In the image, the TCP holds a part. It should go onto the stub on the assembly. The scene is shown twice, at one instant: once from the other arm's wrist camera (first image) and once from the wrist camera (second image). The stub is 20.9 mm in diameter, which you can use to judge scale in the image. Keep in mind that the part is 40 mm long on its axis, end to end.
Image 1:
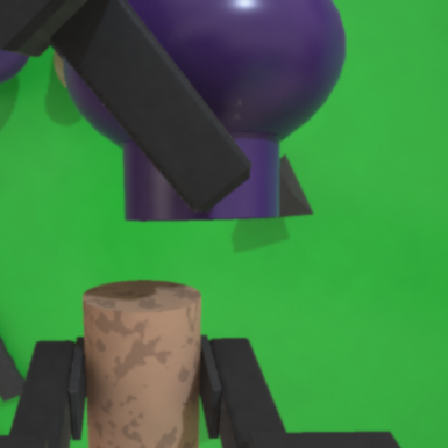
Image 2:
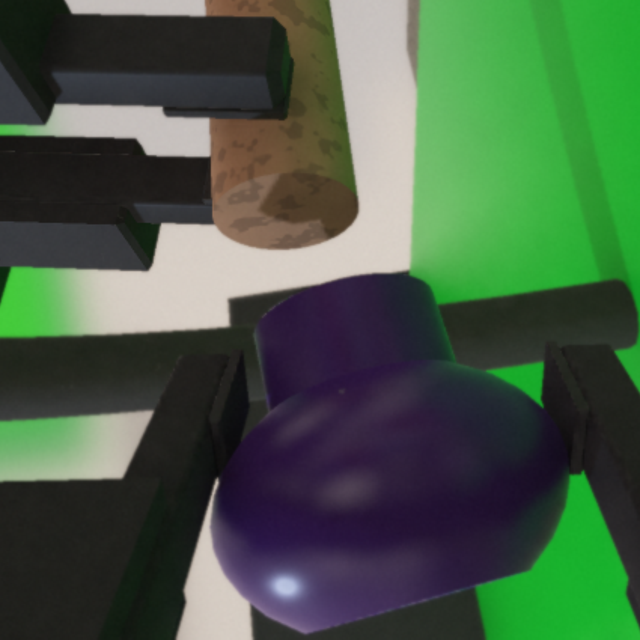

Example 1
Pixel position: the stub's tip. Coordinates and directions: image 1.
(141, 294)
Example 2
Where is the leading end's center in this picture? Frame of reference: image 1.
(200, 218)
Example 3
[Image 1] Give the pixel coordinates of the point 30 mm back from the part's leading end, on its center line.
(198, 46)
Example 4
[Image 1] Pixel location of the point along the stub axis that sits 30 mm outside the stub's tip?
(139, 117)
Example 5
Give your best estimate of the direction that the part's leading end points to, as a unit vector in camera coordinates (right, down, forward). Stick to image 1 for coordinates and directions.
[0.03, 0.99, 0.13]
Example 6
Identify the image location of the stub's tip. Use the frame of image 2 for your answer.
(287, 214)
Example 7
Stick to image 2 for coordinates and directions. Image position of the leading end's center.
(344, 317)
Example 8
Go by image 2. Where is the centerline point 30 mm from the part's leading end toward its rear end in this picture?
(397, 520)
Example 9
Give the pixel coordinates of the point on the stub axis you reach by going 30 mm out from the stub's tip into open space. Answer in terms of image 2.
(305, 420)
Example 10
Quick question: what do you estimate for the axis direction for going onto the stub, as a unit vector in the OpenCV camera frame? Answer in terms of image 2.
[-0.13, -0.89, 0.43]
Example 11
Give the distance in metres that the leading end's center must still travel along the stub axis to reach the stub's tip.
0.0123 m
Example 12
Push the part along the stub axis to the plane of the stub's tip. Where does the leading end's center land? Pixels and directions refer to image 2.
(335, 245)
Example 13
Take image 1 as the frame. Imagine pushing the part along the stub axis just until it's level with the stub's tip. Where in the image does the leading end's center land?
(199, 284)
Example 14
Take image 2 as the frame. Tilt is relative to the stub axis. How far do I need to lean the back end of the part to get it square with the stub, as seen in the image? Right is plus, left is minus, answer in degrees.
-7°
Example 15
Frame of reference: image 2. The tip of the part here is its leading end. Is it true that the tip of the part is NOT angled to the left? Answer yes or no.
no
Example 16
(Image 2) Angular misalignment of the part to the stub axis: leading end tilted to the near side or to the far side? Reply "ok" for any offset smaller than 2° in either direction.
ok
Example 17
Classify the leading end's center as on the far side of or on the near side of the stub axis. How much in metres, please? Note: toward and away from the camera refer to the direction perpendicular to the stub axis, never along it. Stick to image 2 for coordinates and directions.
Far side, 0.0107 m
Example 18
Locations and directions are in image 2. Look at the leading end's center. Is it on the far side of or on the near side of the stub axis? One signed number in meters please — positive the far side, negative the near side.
0.0107
